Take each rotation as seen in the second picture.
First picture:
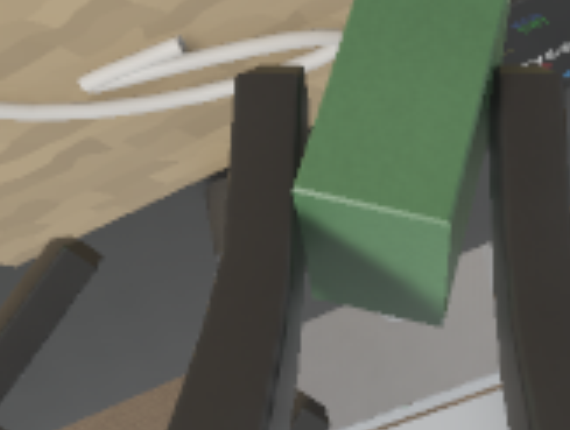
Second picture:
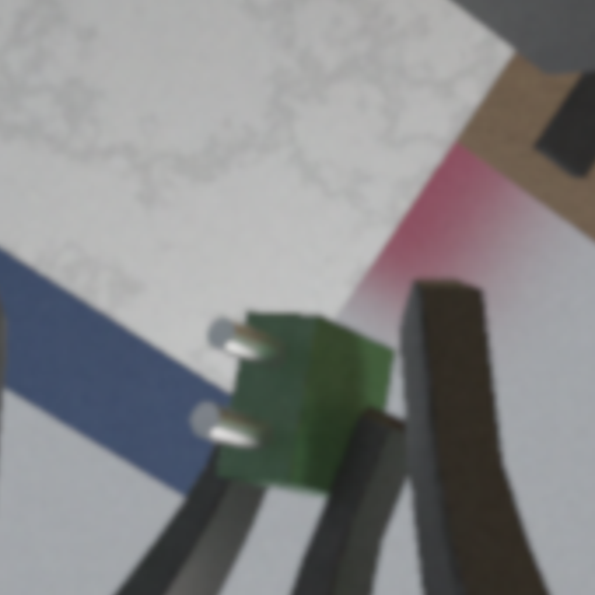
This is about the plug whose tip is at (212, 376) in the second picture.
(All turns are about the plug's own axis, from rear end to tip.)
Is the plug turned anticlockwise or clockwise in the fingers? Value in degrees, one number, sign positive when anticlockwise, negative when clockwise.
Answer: 14
